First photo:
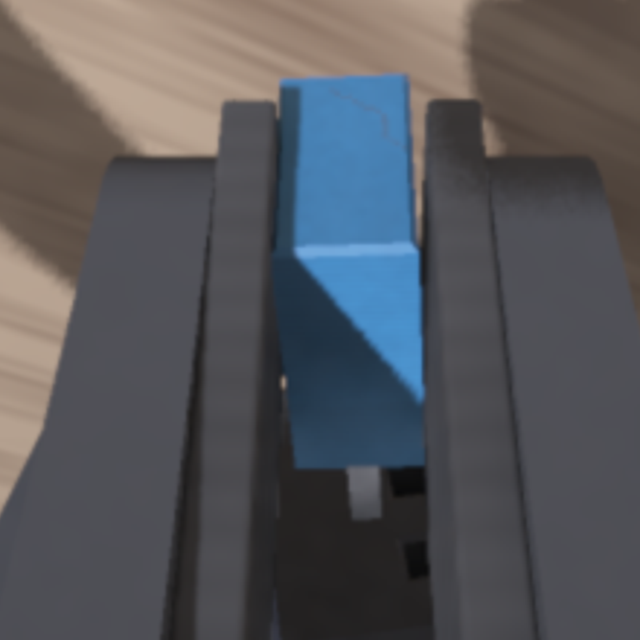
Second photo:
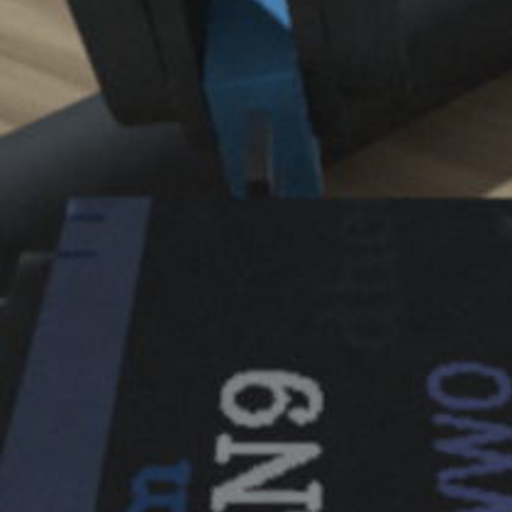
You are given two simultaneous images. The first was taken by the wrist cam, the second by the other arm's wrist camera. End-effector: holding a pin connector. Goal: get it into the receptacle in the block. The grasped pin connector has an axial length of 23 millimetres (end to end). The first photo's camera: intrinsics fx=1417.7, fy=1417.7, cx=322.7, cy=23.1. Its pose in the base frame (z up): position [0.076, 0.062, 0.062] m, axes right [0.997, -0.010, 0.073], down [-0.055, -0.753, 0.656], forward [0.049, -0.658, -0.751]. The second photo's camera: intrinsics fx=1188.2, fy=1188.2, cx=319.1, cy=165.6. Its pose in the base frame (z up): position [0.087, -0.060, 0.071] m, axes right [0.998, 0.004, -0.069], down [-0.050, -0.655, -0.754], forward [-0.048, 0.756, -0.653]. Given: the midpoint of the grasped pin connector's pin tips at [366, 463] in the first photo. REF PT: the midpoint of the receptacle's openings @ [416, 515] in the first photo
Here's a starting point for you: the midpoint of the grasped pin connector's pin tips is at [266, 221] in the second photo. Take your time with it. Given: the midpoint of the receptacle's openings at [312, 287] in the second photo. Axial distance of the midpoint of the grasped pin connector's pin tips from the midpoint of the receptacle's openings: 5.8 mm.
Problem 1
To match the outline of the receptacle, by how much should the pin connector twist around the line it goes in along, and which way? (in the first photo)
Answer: Anticlockwise, 9°.
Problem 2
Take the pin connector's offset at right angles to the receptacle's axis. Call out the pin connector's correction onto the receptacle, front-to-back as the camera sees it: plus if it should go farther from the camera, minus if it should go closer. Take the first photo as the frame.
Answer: +0.7 mm
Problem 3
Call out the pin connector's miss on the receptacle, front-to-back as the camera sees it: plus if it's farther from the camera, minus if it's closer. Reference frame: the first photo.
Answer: -0.7 mm
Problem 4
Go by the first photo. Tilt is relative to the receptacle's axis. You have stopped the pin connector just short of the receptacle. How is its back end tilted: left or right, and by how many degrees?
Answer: Left, 3°
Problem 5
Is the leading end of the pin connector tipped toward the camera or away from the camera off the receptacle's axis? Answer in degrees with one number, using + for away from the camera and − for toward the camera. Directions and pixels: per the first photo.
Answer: 0
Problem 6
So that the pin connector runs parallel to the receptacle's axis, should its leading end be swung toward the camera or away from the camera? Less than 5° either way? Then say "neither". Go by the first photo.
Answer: neither
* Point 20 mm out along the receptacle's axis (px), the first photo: [427, 276]
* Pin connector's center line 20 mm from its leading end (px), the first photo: [347, 201]
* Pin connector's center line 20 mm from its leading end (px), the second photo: [264, 49]
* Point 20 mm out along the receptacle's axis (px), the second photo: [315, 93]
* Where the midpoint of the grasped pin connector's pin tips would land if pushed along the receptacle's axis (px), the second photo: [261, 285]
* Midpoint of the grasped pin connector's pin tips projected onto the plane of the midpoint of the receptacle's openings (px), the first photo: [365, 524]
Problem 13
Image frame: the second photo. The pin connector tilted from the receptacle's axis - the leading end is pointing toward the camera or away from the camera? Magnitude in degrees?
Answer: 0°
